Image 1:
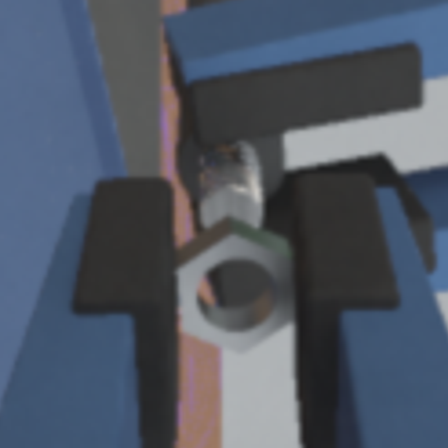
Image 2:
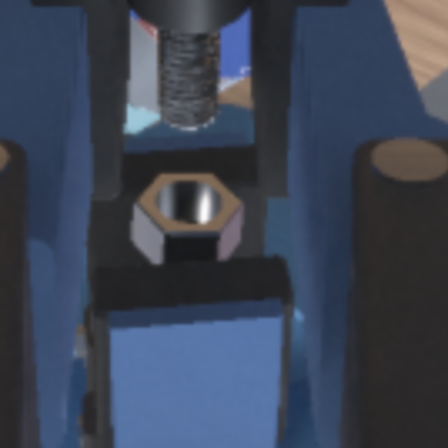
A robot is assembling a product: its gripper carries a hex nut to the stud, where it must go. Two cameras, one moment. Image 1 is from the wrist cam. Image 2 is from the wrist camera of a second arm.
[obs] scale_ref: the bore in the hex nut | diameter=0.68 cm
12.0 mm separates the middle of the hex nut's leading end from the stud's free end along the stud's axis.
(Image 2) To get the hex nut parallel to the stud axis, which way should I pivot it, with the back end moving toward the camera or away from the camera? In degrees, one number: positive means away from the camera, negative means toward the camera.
5
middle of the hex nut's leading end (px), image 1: (231, 273)
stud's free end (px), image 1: (231, 215)
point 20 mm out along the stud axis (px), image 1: (232, 312)
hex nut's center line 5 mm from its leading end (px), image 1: (237, 295)
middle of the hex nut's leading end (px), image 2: (189, 201)
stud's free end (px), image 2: (188, 110)
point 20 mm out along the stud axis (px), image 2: (186, 257)
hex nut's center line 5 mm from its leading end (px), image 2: (186, 239)
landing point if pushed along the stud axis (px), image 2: (190, 109)
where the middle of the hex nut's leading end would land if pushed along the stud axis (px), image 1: (231, 217)
